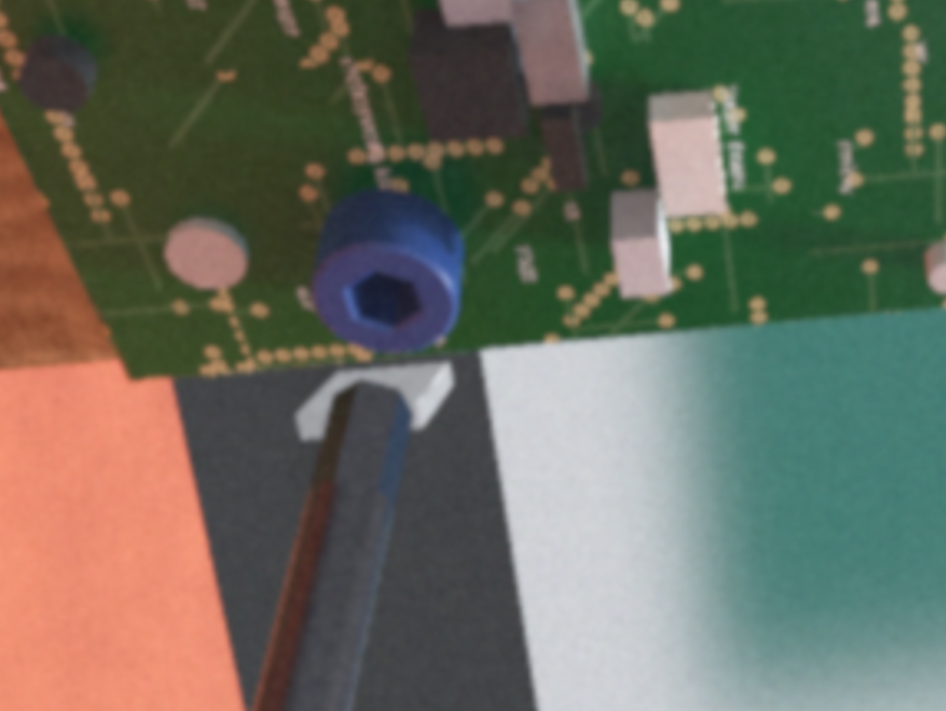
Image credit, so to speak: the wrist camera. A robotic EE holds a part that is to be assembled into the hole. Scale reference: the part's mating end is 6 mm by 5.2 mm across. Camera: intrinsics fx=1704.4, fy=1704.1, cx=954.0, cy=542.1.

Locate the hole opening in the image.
(384, 302)
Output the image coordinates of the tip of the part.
(374, 401)
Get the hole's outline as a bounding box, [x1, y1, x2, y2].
[349, 275, 419, 328]
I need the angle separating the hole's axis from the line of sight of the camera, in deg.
39°
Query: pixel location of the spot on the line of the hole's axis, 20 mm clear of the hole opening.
(362, 462)
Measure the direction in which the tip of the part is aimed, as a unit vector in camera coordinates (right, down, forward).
[-0.02, -0.81, 0.58]
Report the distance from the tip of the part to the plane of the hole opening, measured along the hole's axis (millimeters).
19.7 mm
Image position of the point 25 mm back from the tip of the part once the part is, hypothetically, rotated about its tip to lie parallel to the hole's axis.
(340, 651)
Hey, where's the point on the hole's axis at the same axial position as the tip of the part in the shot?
(362, 459)
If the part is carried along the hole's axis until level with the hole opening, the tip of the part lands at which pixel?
(396, 245)
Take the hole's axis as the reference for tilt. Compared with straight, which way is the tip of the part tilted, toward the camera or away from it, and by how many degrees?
Toward the camera, 9°
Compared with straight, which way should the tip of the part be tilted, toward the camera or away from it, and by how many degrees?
Away from the camera, 9°
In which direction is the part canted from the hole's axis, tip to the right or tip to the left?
right
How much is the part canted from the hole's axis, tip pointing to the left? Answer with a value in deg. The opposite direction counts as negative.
-4
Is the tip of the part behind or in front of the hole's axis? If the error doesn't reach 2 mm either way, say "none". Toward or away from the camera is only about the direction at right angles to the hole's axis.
in front
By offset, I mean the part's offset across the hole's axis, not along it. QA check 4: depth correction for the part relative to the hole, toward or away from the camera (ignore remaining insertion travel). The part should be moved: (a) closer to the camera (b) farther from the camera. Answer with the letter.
b
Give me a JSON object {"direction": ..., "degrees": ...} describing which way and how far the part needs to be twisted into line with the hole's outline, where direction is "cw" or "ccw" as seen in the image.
{"direction": "cw", "degrees": 6}
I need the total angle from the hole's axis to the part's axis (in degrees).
10°
